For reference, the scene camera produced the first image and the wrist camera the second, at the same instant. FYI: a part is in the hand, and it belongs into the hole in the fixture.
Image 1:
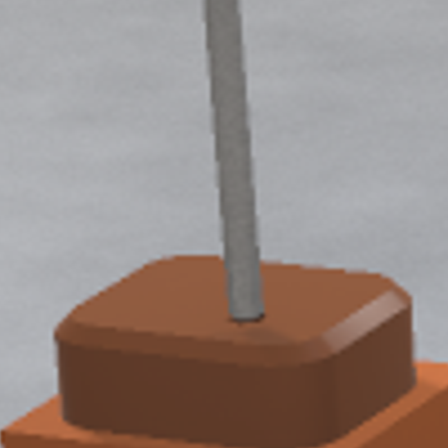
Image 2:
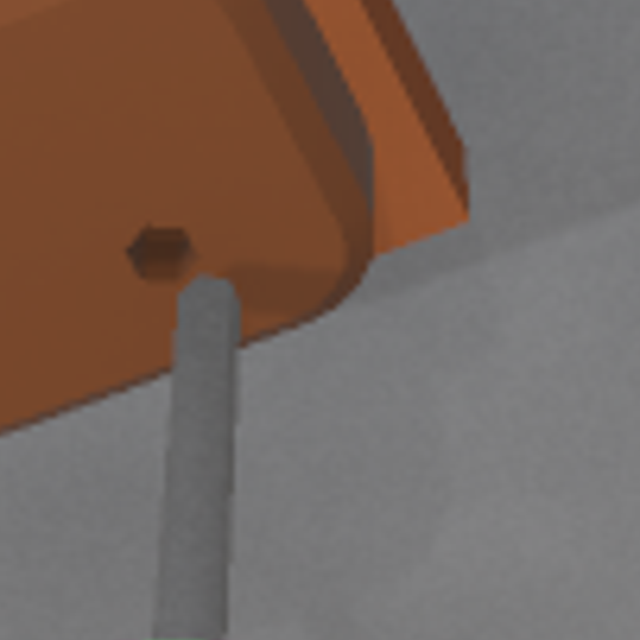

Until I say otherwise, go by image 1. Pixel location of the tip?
[246, 315]
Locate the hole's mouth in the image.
[247, 317]
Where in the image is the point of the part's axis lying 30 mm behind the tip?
[226, 64]
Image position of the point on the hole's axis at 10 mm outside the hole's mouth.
[241, 235]
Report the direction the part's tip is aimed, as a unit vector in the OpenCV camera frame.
[0.08, 0.92, 0.39]
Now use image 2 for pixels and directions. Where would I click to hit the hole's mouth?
[162, 254]
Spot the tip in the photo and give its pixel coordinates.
[209, 298]
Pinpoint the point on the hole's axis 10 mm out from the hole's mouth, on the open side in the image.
[155, 343]
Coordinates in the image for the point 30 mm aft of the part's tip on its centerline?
[192, 593]
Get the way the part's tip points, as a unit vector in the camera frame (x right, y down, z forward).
[0.00, -0.57, 0.82]
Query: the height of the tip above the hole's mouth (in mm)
2 mm
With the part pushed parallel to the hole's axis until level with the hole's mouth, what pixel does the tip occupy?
[210, 284]
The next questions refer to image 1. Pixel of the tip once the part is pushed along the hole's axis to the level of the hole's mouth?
[247, 328]
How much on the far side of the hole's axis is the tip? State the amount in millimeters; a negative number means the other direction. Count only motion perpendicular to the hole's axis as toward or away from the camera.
-4
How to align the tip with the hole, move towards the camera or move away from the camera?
away
